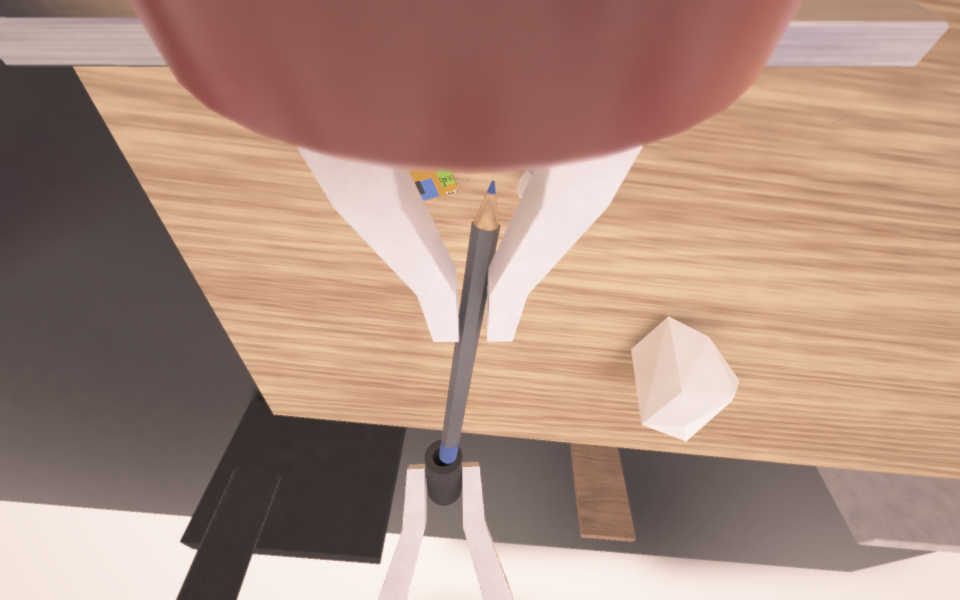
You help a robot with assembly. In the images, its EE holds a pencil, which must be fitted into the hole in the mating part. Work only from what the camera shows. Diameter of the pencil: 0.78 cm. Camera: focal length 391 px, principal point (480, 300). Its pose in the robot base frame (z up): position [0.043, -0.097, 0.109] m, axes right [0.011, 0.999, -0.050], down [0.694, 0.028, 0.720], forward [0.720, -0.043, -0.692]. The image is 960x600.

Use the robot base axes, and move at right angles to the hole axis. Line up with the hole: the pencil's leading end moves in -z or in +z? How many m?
0.0024 m -z
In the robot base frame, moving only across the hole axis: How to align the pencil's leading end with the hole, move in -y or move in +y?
-y
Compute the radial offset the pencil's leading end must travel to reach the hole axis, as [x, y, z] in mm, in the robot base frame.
[0.3, -2.4, -2.4]
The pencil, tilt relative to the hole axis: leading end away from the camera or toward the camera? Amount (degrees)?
1° away
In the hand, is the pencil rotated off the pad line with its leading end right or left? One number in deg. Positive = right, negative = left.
-8
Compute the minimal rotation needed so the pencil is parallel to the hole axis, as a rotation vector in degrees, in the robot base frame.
[-1, 0, 6]
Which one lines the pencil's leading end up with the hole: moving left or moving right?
left
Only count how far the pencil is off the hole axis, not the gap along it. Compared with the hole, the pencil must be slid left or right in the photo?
Left
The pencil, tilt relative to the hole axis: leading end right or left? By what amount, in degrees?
6° left
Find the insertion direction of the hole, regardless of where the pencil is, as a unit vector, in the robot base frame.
[0.99, -0.04, 0.14]
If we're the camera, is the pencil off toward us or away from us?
toward us
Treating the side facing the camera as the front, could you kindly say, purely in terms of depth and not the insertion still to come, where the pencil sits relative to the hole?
In front of it
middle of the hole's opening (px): (443, 456)
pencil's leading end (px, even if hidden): (447, 456)
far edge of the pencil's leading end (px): (447, 450)
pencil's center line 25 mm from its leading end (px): (453, 423)
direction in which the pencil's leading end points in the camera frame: [-0.14, 0.78, 0.62]
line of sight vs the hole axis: 30°
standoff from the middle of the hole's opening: 0.0043 m
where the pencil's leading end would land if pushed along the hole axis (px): (447, 461)
